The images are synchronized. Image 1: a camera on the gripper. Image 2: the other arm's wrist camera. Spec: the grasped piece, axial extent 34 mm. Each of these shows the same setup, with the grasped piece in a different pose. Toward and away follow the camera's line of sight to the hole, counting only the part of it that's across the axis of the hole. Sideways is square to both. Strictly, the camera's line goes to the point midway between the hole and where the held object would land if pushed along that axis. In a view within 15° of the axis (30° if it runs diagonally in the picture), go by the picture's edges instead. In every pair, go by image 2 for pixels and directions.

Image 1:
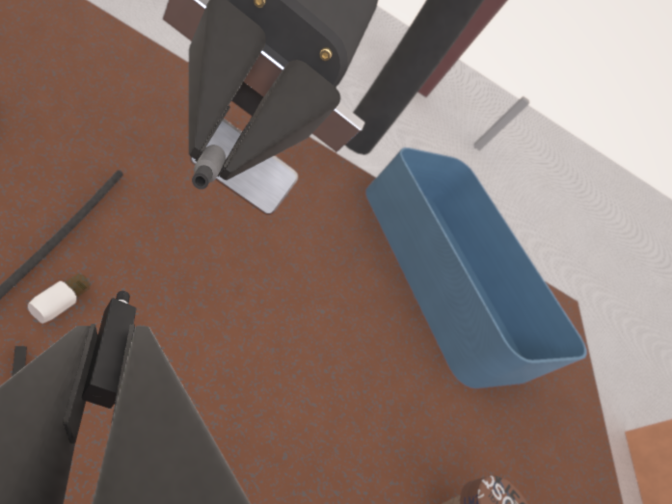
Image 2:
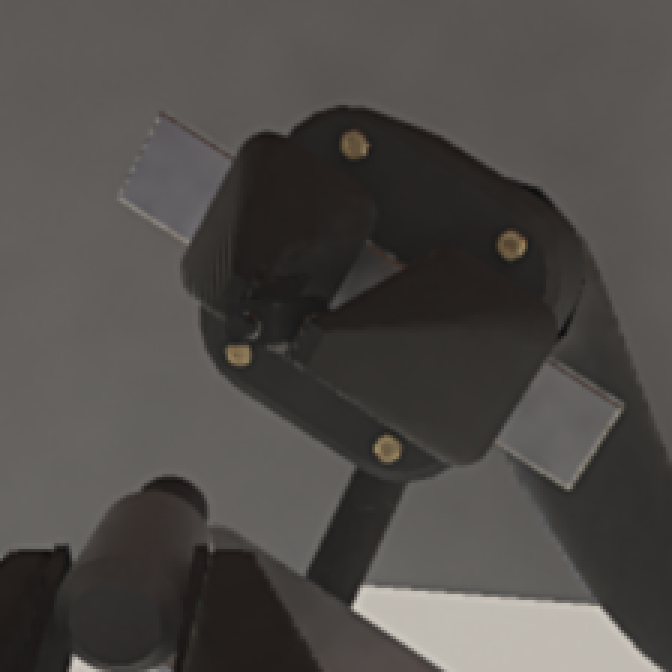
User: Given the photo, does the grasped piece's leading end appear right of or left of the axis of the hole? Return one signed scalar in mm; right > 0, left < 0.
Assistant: -2.9
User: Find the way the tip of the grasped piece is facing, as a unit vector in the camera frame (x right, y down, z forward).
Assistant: [-0.19, 0.23, -0.95]

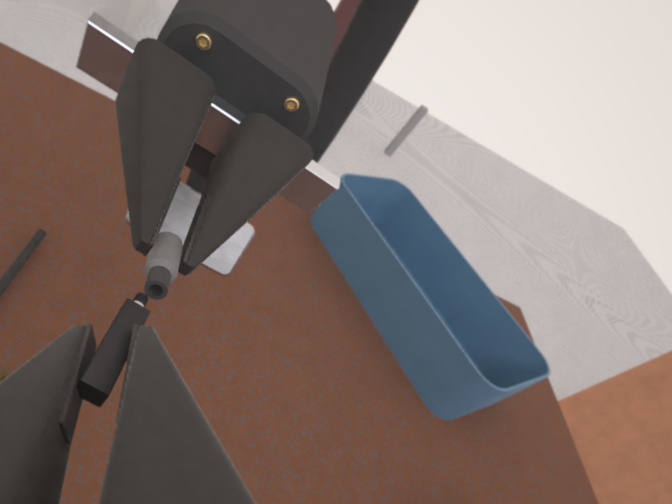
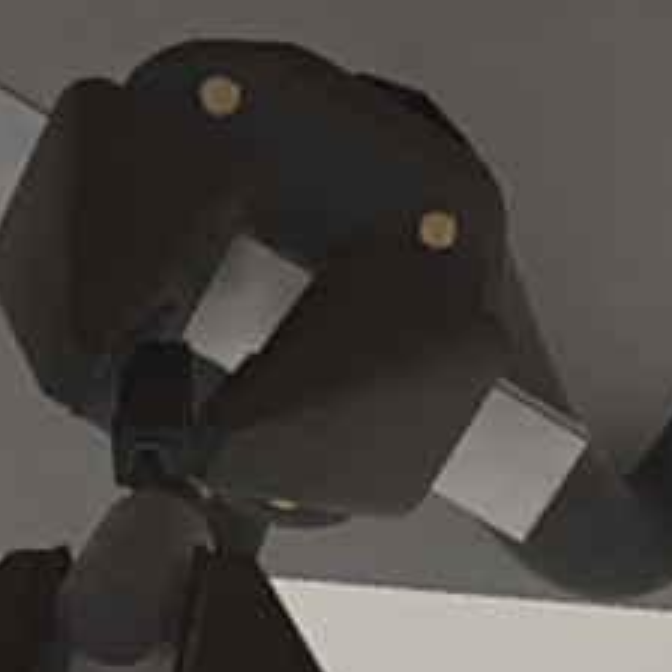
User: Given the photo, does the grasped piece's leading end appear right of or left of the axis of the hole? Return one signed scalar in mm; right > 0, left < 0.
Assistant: -3.2
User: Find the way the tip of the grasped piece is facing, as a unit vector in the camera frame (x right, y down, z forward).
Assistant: [0.13, 0.43, -0.89]

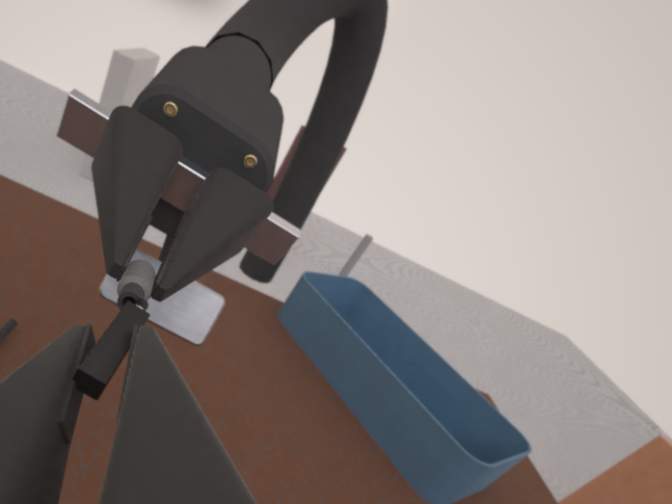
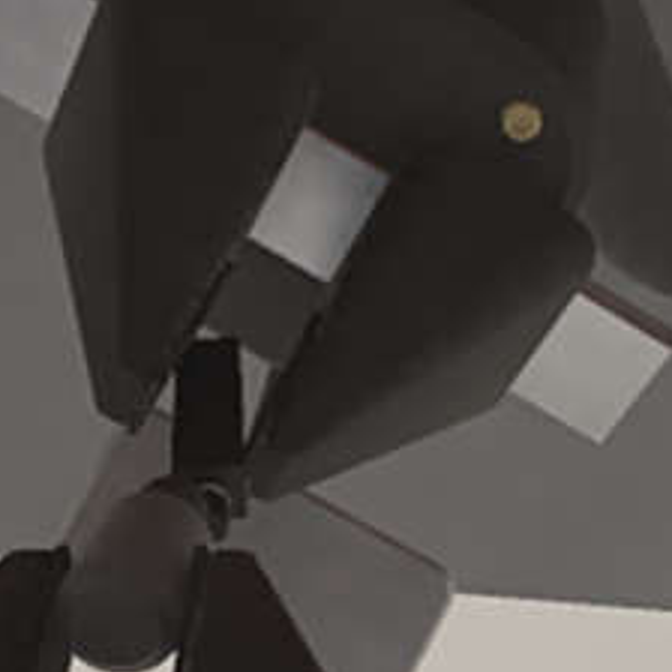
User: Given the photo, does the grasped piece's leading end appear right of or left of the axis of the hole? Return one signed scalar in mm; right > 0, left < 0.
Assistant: +3.6
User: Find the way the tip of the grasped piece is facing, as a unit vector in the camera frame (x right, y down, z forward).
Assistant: [0.12, 0.56, -0.82]

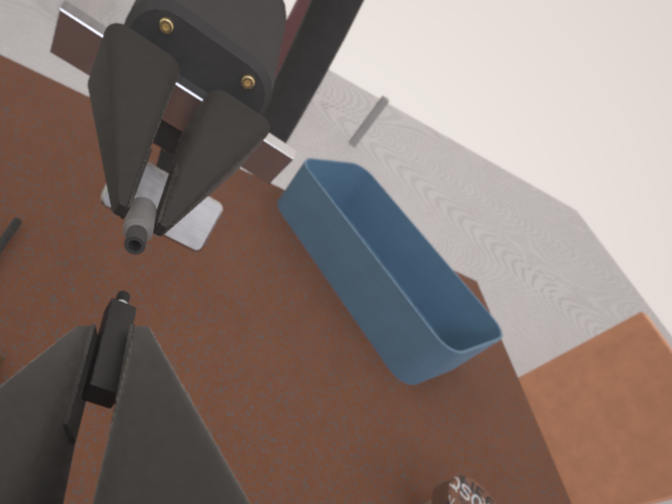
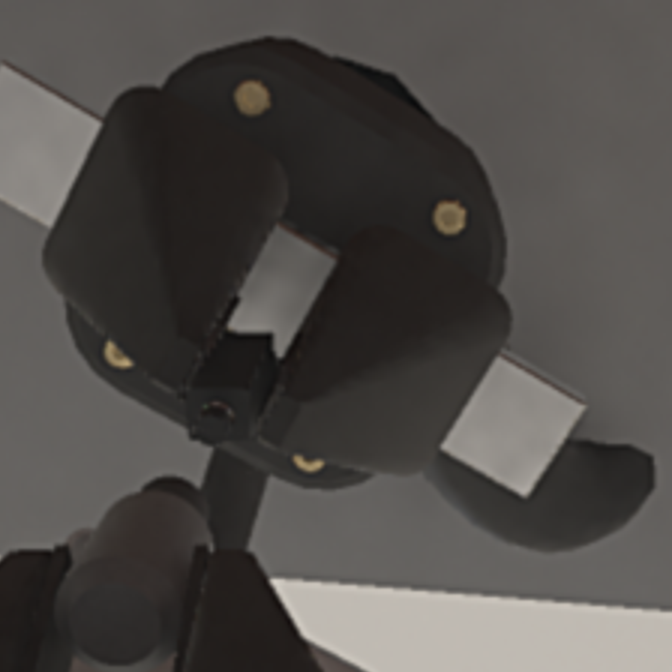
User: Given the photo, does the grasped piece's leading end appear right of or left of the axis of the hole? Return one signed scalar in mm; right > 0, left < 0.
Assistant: 0.0
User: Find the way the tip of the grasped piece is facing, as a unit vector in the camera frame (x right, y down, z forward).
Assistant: [0.00, 0.38, -0.92]

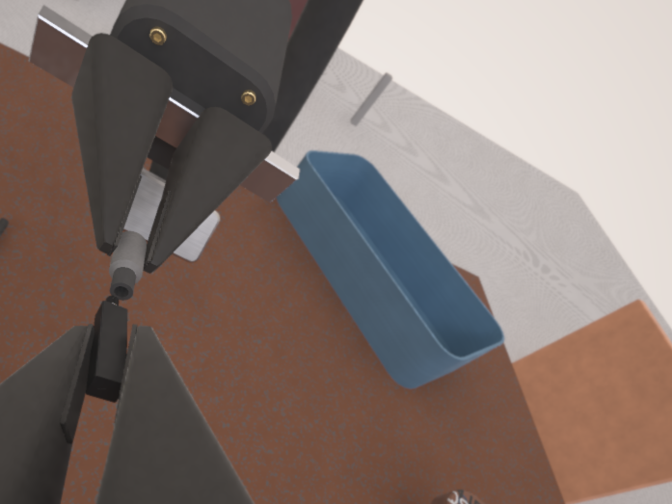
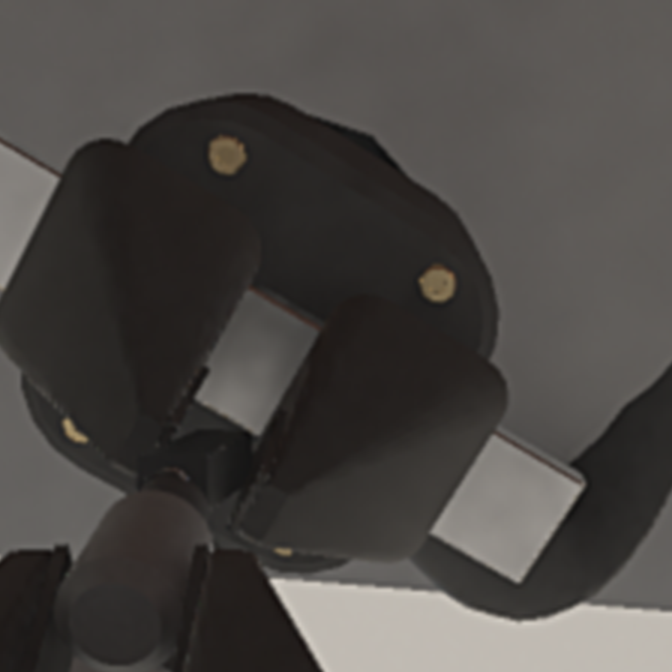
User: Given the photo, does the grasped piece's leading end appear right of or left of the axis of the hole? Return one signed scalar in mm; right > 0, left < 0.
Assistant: -1.7
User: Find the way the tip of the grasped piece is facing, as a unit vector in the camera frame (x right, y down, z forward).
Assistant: [-0.03, 0.18, -0.98]
